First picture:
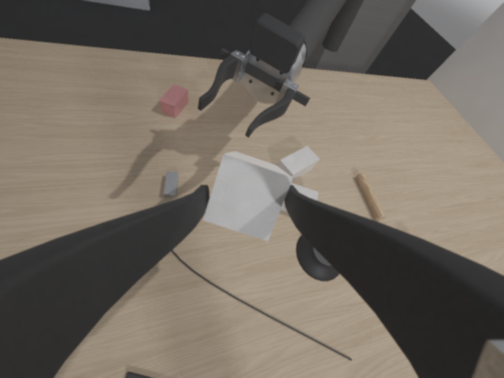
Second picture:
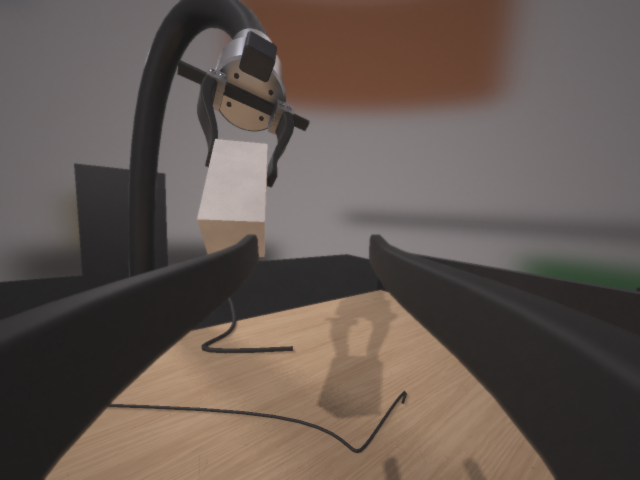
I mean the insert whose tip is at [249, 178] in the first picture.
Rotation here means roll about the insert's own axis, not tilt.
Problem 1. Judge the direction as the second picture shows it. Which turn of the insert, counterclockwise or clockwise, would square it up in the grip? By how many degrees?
clockwise, 19 degrees
